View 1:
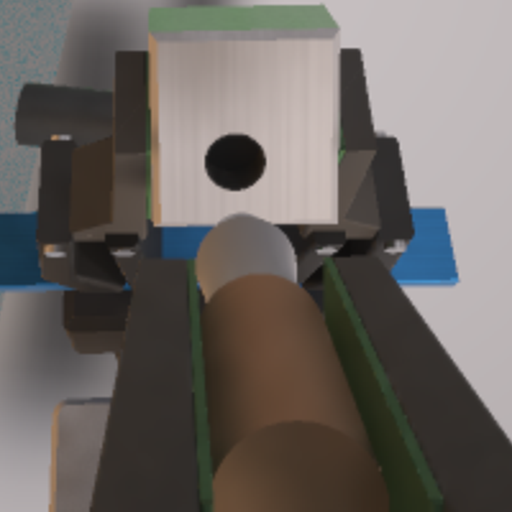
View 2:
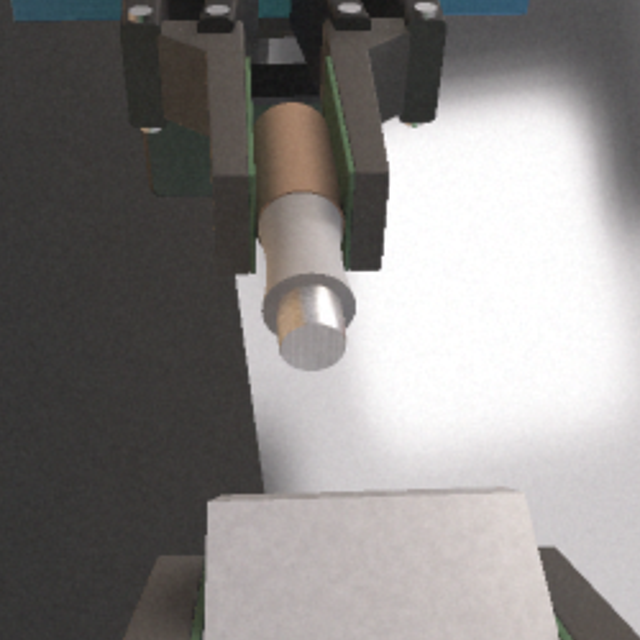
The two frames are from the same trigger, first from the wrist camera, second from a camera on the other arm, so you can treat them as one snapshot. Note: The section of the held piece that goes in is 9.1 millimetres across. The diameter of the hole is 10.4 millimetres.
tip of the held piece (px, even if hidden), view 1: (241,244)
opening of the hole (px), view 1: (235,162)
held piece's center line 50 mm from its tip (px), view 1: (291,476)
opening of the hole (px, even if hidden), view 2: (341,538)
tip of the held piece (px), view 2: (313,348)
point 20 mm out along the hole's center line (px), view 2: (328,385)
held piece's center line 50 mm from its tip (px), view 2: (291,149)
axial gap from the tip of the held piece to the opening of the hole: 26.1 mm
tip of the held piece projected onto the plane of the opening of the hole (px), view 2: (327,540)
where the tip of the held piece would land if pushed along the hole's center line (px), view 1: (226,160)

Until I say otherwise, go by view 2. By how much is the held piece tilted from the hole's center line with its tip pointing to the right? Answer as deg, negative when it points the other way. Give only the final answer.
1

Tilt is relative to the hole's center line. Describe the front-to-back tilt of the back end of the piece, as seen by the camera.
Leaning away from the camera

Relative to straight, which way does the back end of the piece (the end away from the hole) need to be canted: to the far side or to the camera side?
Camera side

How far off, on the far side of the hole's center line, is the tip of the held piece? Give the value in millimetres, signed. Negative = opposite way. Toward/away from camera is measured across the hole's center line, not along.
0.2

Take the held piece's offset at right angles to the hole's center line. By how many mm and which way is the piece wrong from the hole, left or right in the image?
1.5 mm left

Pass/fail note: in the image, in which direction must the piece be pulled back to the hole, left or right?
Right
